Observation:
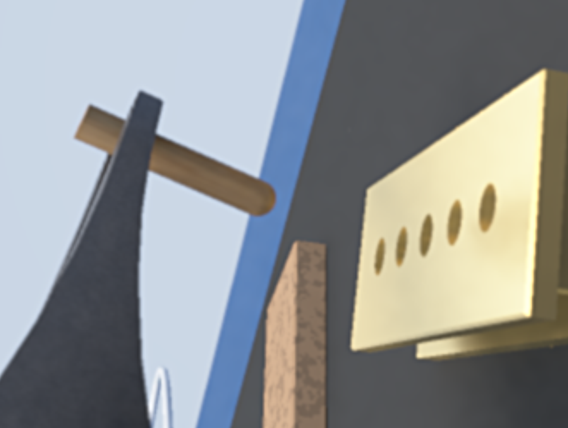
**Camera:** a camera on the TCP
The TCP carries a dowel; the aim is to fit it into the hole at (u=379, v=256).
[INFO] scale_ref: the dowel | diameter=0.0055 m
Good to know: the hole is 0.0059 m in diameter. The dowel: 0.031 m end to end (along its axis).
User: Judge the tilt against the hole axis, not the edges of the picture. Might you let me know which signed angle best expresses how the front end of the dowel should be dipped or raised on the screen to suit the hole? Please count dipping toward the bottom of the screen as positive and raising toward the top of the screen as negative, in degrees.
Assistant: -15°
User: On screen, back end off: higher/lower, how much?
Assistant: Higher, 15°
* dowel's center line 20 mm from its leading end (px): (152, 151)
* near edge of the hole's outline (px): (384, 257)
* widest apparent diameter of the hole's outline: 39 px
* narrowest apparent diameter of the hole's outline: 9 px
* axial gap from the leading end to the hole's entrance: 17.3 mm
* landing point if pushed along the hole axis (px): (383, 221)
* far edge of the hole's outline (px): (375, 255)
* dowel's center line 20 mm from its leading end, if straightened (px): (141, 185)
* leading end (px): (274, 205)
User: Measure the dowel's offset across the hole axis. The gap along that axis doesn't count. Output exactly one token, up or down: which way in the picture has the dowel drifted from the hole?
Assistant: up
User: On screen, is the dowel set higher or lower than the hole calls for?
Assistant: higher
